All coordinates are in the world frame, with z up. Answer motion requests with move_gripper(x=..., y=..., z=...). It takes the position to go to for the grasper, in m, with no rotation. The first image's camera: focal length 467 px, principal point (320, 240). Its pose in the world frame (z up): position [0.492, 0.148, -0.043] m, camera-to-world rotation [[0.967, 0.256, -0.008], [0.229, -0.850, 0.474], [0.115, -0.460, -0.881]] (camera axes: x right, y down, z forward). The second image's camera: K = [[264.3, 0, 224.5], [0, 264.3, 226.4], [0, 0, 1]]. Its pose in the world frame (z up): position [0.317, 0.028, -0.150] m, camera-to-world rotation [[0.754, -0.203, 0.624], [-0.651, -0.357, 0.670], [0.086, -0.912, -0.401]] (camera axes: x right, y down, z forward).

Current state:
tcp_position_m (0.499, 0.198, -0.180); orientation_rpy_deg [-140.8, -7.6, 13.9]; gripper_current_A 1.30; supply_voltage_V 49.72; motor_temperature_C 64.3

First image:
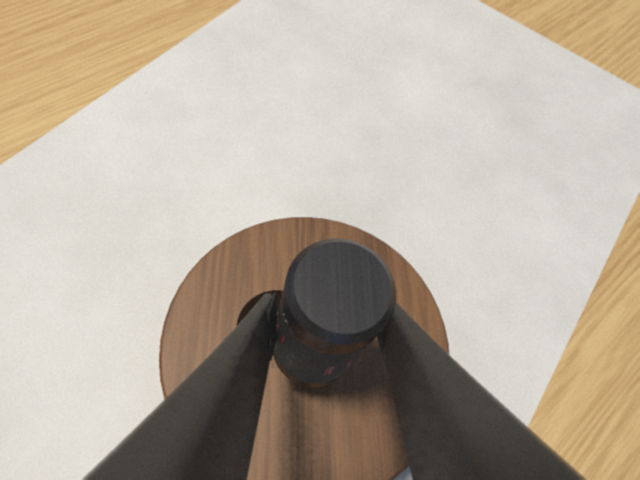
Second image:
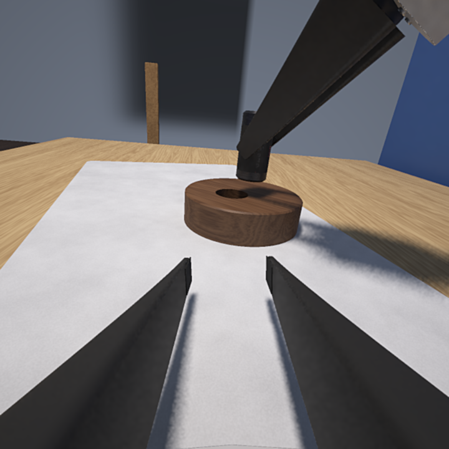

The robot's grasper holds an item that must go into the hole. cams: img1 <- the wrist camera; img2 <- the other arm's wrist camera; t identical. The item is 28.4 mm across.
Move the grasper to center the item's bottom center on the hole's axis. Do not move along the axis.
move_gripper(x=0.484, y=0.206, z=-0.180)

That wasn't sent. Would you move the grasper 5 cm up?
move_gripper(x=0.499, y=0.198, z=-0.130)
